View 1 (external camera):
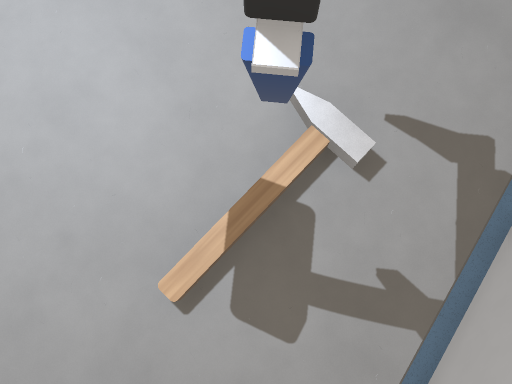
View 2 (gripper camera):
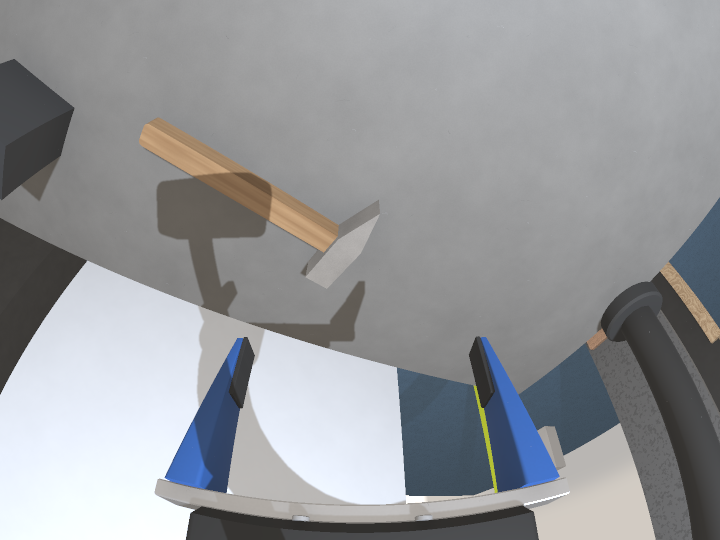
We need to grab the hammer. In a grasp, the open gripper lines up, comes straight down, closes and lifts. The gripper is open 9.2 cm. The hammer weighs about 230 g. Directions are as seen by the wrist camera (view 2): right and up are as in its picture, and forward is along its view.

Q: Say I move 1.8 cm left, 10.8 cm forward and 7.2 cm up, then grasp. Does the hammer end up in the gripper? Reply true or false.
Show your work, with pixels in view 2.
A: Open fingertips: (274, 216) and (398, 214)
Their height above the table: 0.7 cm
Way in: a finger hits the hammer at (269, 220).
Answer: false
